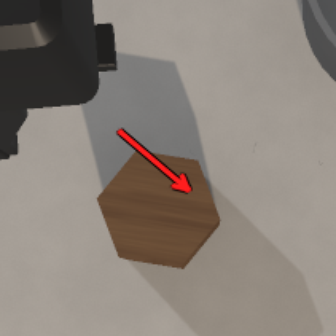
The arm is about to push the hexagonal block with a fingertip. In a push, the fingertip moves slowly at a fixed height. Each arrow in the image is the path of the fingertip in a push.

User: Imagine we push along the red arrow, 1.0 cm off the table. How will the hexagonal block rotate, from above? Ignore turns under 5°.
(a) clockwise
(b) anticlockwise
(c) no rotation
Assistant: a
